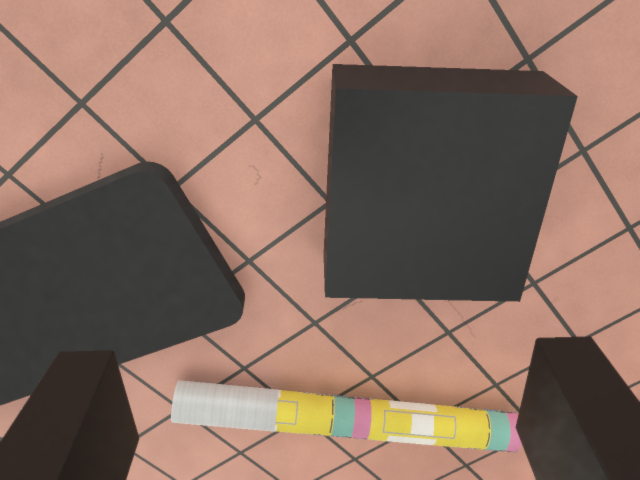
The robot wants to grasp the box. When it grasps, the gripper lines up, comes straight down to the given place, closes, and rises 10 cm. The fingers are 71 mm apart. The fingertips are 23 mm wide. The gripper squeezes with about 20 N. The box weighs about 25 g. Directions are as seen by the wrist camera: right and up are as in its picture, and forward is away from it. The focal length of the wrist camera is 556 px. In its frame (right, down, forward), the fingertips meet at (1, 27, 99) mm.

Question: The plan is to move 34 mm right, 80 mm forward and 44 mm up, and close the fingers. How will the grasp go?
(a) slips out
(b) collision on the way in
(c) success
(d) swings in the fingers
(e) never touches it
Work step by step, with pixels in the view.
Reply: Open fingertips: (317, 191) and (537, 184)
Their height above the table: 2 mm
Way in: clear.
The fingers overlap it by 22 mm from their tips.
Width at the pads: 62 mm
Once gripped, the pads press on it head-on.
Weight: about 25 g
Center of mass: (430, 188), 5 mm horizontally from the middle of where it's gripped
The pads can hold that.
Answer: c
